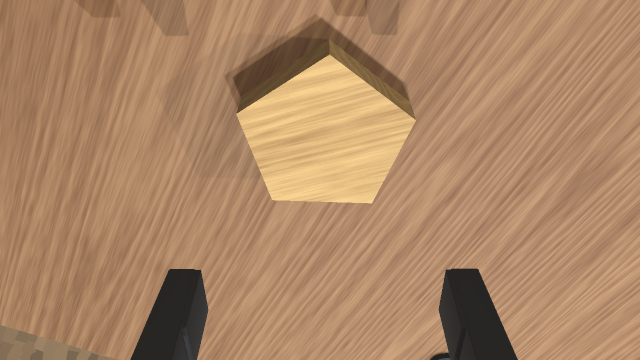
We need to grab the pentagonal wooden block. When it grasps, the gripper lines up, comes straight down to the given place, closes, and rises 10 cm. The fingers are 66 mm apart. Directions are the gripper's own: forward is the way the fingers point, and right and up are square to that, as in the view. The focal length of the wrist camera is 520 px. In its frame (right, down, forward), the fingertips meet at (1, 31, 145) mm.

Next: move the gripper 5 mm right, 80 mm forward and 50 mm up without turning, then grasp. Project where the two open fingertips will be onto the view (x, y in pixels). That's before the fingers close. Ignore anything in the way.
(244, 21) and (432, 20)

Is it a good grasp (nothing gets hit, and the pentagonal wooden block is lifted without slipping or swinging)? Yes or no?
No

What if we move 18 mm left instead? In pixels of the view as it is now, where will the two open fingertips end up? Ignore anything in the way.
(140, 290) and (376, 289)

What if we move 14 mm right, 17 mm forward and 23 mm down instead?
(265, 302) and (465, 301)

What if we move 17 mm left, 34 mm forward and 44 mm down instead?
(192, 305) and (366, 305)

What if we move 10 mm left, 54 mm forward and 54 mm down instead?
(222, 285) and (377, 284)

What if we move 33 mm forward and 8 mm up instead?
(220, 197) and (425, 196)

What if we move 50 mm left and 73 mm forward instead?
(114, 153) and (281, 152)

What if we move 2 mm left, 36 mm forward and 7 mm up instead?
(216, 192) and (417, 192)

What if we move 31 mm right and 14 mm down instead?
(316, 322) and (541, 322)
